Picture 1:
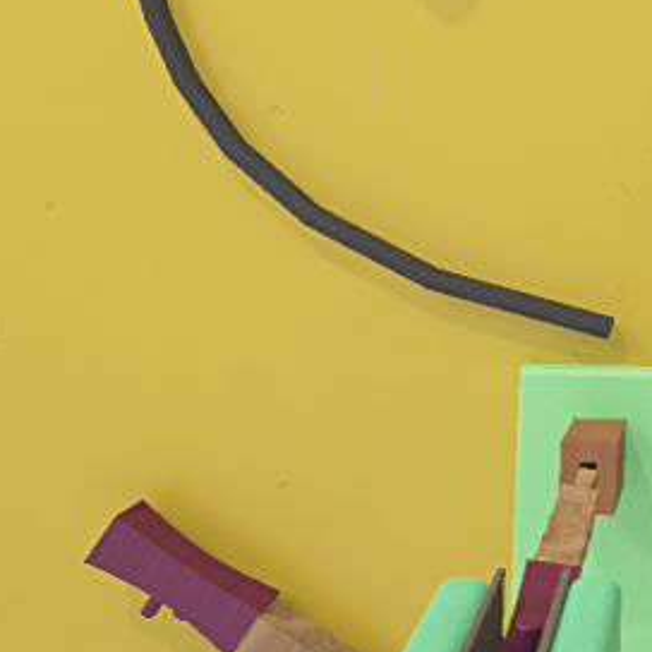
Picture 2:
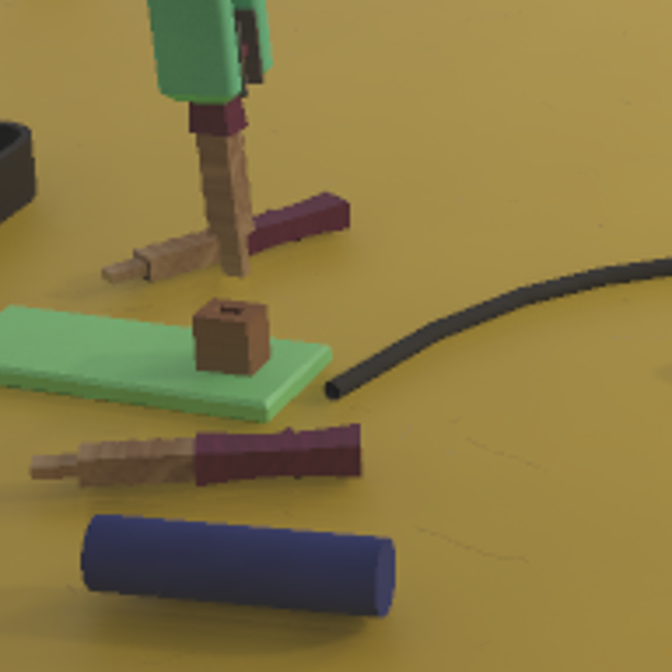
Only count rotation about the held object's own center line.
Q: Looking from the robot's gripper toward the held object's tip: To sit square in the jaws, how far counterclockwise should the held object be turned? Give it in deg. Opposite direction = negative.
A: 9
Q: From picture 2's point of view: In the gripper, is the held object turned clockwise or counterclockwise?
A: clockwise
